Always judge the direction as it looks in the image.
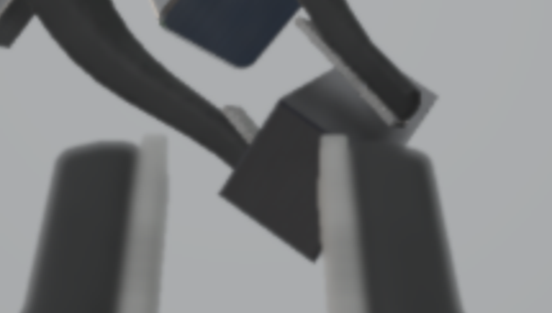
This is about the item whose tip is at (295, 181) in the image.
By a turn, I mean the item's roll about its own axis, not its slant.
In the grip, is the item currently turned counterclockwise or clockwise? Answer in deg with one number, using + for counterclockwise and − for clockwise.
7

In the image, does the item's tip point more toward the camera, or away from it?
Toward

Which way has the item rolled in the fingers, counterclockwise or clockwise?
Counterclockwise
